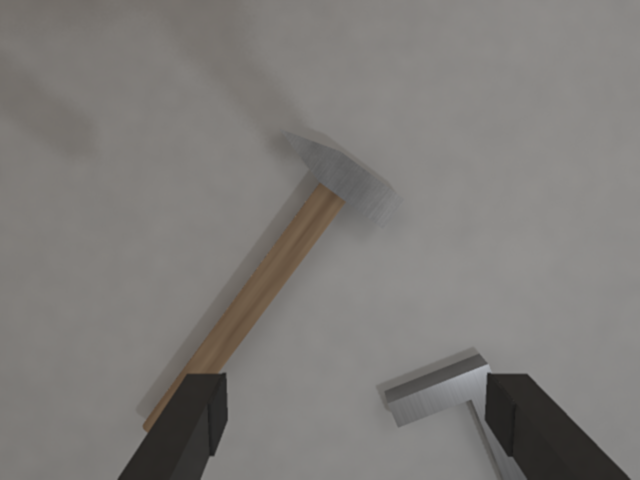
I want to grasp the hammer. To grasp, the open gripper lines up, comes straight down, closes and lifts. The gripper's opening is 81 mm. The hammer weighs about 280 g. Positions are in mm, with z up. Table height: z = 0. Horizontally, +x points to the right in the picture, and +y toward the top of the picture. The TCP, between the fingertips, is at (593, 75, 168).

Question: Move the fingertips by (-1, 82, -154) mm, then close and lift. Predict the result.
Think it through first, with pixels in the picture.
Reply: Open fingertips: (272, 149) and (406, 148)
Their height above the table: 13 mm
Way in: clear.
The fingers overlap it by 9 mm from their tips.
Width at the pads: 35 mm
Once gripped, the pads press on it about 15° from head-on.
Weight: about 280 g
Center of mass: (332, 199), 32 mm horizontally from the middle of where it's gripped
The pads can hold that.
Answer: It's held firmly, and lifts cleanly.

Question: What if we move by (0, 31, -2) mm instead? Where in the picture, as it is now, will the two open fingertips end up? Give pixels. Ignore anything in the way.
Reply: (225, 298) and (488, 298)

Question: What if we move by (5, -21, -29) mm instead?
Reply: (257, 412) and (470, 412)

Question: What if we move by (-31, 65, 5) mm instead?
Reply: (107, 189) and (392, 188)

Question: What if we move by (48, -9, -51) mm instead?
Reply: (366, 360) and (559, 359)
